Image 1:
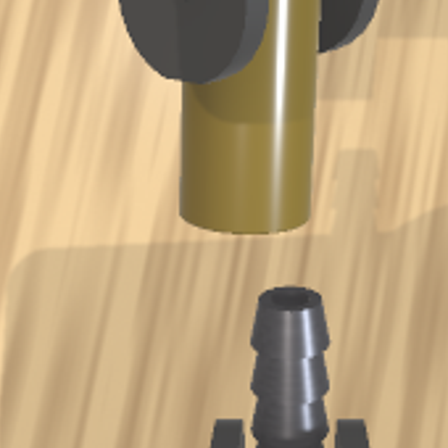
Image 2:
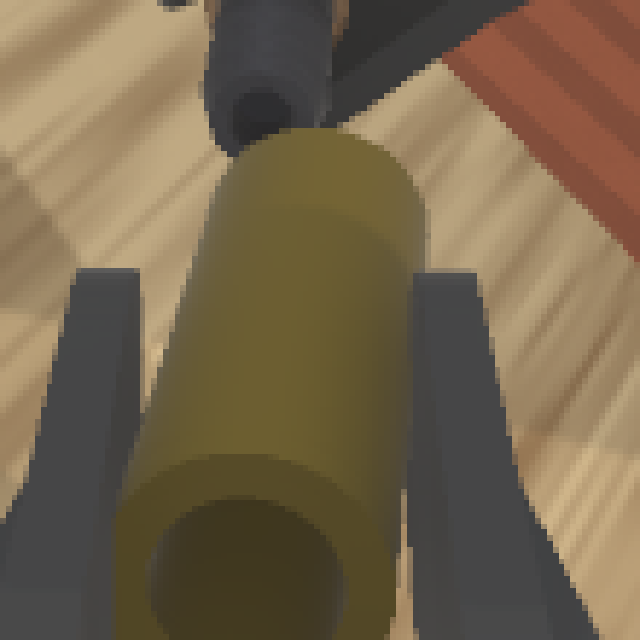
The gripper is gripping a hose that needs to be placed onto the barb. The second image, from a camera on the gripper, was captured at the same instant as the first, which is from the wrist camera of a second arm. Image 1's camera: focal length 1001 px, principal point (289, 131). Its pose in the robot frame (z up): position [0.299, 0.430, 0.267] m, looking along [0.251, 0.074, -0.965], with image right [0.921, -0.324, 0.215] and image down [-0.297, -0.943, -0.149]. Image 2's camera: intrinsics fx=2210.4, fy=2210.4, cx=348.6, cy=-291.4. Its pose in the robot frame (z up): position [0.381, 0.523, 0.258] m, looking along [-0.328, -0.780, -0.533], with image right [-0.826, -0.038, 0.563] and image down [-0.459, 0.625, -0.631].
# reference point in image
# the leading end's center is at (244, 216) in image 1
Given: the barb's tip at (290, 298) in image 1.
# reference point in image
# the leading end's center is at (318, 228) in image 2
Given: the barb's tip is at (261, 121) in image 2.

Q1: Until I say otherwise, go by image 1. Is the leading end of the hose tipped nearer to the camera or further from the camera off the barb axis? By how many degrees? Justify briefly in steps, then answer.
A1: Leading end at (244, 216)
10 mm back along its center line: (247, 127)
If it were straight, that would be at (244, 128)
The difference has a component of 1.1 px further from the camera
At about 2.18 px/mm, that's 1.1 / 2.18 = 0.5 mm
Its tail end leans asin(0.5 / 10) = 3° that way, so its leading end points nearer to the camera
So: Nearer, 3 deg
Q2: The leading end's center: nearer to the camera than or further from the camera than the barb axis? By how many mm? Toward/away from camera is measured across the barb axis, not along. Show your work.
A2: Image 1: leading end at (244, 216), barb at (290, 298)
Image 2: leading end at (318, 228), barb at (261, 121)
Let g be the gap along the axis, d the offset away from image 1's camera, and s the offset to the right in image 1
s ≈ -5.1 mm
In image 1 it looks 9.0 mm out along the axis: 0.92 g + 0.4 d + 0.01 s = 9.0
In image 2 it looks 4.6 mm across the axis (right is positive): -0.68 d - 0.74 s = 4.6
Solving: g = 10.4 mm, d = -1.2 mm
So: Nearer, 1.2 mm
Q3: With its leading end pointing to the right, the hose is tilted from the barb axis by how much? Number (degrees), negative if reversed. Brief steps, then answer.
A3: Leading end at (244, 216)
10 mm back along its center line: (247, 127)
If it were straight, that would be at (244, 128)
The difference has a component of 3.7 px to the right
At about 9.23 px/mm, that's 3.7 / 9.23 = 0.4 mm
Its tail end leans asin(0.4 / 10) = 2° that way, so its leading end points to the left
So: -2
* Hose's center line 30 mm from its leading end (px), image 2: (267, 485)
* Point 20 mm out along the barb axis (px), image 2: (245, 252)
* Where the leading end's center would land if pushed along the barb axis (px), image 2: (322, 162)
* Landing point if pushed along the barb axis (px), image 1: (245, 303)
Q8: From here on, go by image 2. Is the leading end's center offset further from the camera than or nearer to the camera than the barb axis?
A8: Further
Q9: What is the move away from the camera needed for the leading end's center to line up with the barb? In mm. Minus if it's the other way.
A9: -2.7
